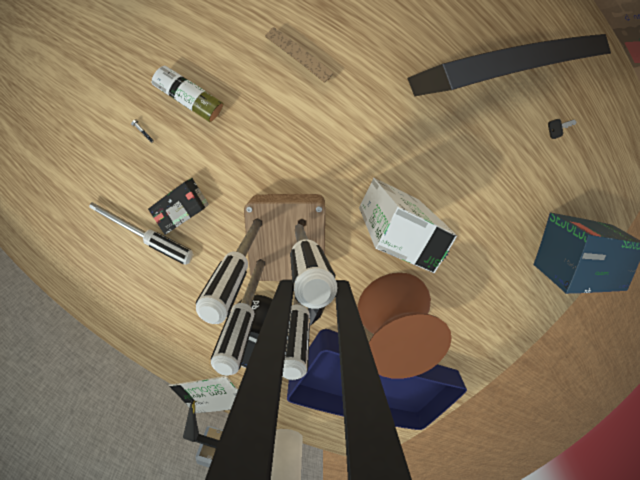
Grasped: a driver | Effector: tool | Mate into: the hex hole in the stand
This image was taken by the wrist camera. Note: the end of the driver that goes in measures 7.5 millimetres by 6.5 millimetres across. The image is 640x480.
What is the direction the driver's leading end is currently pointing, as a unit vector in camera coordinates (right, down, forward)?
[-0.12, -0.21, 0.97]

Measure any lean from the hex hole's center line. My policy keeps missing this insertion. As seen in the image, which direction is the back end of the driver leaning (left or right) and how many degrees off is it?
Right, 5 degrees

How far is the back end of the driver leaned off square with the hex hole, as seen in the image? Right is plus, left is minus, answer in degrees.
5°

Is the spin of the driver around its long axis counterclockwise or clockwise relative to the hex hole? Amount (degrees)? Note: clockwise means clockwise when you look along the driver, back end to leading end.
Unclear from this view: probably between 5° clockwise and 23° counterclockwise. A closer look or another angle would help.

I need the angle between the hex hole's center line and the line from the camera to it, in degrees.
20°

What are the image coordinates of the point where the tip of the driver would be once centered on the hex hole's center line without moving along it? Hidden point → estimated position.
[301, 228]

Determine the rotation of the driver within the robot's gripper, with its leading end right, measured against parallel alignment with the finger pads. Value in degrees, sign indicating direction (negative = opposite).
-7

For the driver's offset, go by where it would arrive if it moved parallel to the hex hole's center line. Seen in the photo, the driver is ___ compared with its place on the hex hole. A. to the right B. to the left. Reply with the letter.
B

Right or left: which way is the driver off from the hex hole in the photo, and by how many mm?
Left, 2.1 mm

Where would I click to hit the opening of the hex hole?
[302, 223]

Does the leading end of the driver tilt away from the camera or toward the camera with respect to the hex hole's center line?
Away

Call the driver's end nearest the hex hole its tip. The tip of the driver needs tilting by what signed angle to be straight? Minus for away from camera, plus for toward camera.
+12°

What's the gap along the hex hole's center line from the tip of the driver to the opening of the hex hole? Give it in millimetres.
12.0 mm

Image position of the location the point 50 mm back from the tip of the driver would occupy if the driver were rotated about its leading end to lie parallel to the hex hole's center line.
[293, 255]

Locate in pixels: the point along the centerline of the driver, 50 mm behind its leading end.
[302, 241]

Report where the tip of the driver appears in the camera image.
[298, 228]
